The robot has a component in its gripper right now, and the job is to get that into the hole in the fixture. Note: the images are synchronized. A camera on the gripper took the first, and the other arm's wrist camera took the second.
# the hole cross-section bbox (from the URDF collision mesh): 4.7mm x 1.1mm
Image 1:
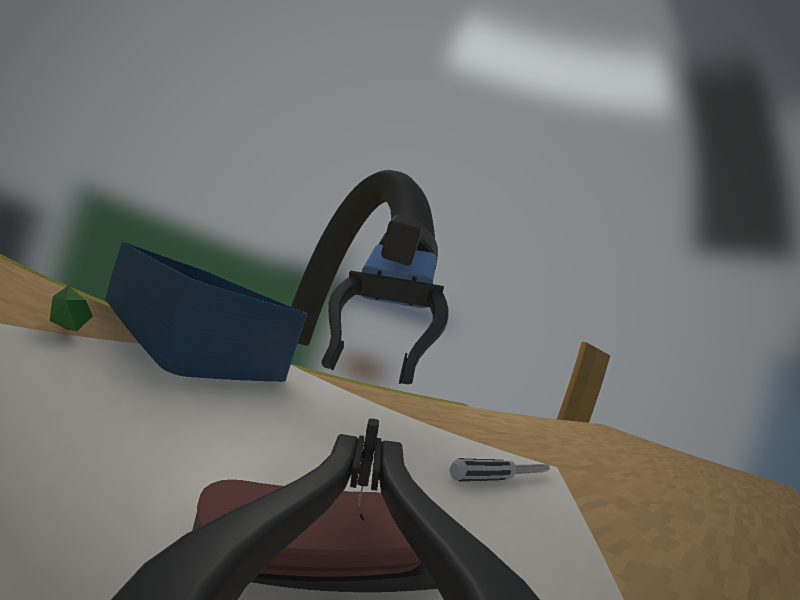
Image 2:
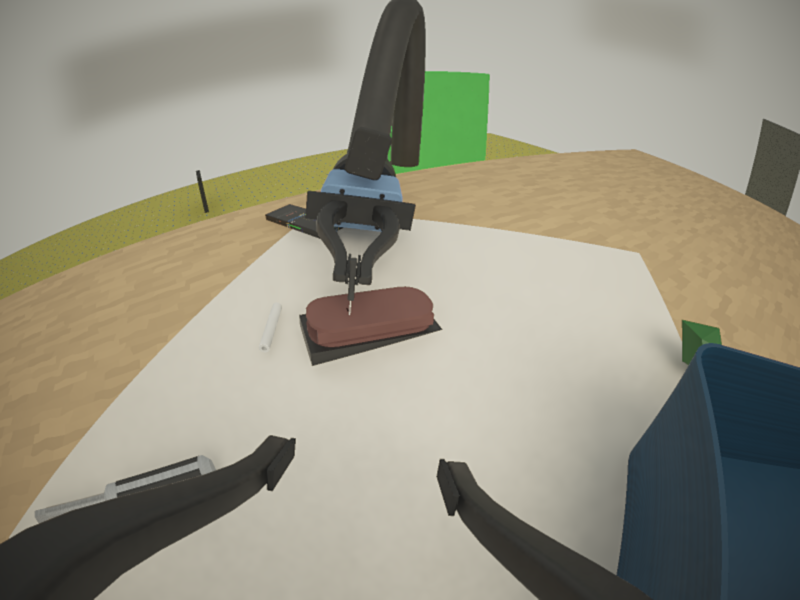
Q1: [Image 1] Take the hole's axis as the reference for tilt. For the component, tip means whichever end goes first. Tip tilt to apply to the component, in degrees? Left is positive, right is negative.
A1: +2°
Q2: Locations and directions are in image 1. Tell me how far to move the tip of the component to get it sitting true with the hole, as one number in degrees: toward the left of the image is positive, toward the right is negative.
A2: 2°
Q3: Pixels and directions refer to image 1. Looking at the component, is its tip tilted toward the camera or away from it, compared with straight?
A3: away
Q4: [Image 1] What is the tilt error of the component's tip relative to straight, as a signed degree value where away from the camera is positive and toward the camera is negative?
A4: +5°
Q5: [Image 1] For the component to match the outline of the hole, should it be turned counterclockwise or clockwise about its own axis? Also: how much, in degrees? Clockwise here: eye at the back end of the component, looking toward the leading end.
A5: Hard to tell from this view: probably between 8 degrees counterclockwise and 49 degrees counterclockwise. I'd look again from closer, or from another side.
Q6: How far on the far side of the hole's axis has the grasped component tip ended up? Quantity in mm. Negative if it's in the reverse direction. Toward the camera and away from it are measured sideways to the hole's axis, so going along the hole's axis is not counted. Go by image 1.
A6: 6.5
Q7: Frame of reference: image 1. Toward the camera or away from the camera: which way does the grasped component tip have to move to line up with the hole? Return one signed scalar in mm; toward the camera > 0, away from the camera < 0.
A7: 6.5
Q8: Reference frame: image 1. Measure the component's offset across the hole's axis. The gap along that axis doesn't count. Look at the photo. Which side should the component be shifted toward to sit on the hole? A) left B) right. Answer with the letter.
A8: B
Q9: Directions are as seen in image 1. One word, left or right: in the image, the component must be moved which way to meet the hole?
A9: right
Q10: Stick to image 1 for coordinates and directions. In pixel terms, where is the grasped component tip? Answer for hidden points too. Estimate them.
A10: [359, 503]
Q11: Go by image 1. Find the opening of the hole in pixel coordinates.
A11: [361, 517]
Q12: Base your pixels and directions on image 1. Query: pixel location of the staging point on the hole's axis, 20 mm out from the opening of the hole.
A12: [372, 471]
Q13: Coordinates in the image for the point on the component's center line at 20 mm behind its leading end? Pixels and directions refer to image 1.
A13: [366, 460]
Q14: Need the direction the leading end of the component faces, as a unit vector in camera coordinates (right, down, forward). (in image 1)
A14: [-0.18, 0.98, 0.06]
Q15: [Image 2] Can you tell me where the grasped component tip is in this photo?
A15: [349, 313]
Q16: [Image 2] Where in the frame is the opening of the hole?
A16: [347, 309]
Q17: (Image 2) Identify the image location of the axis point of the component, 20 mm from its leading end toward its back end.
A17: [351, 284]
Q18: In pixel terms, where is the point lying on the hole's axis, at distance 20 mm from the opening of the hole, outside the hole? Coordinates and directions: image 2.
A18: [348, 282]
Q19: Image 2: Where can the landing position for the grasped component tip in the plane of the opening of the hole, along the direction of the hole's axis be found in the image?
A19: [349, 315]
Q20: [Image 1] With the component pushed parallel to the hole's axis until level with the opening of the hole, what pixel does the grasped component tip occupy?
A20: [358, 506]
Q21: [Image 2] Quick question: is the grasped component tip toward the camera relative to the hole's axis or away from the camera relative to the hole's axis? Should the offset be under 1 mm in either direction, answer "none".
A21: Toward
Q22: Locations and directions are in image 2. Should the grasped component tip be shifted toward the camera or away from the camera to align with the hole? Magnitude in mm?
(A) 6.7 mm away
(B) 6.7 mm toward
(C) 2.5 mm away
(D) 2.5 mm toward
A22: A
